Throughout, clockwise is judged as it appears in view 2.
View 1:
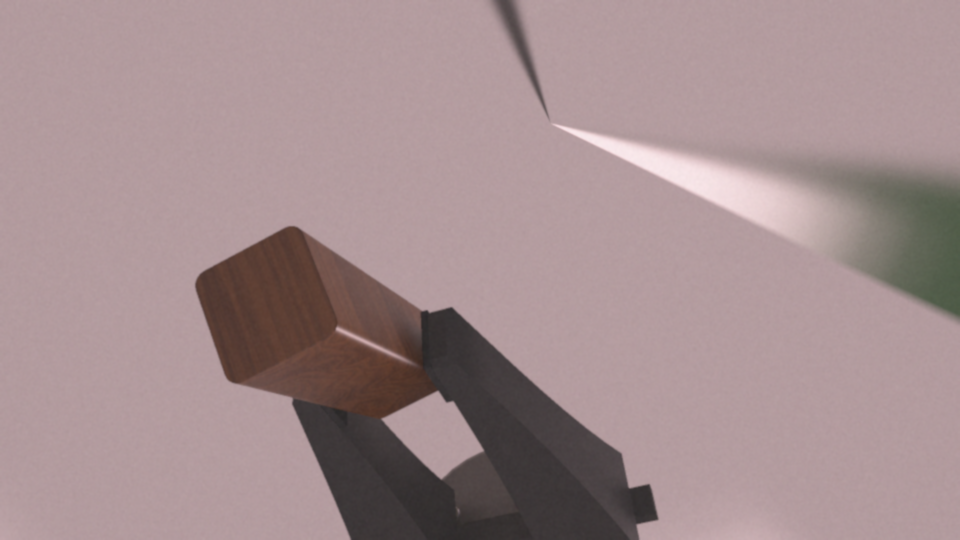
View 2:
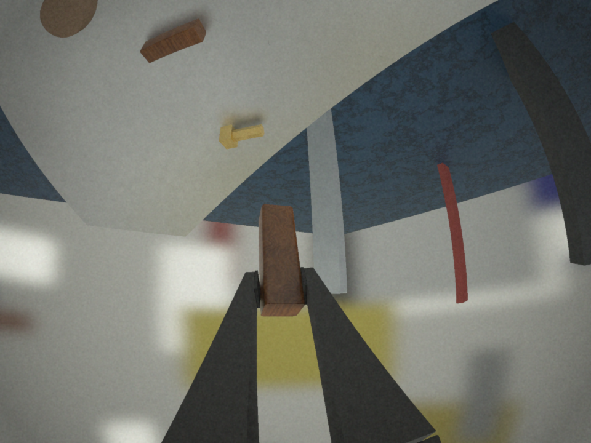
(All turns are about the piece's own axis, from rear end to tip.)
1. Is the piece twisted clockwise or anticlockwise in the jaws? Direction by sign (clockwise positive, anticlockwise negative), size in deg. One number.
12.9

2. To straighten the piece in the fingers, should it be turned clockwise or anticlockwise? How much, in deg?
anticlockwise, 12.9°
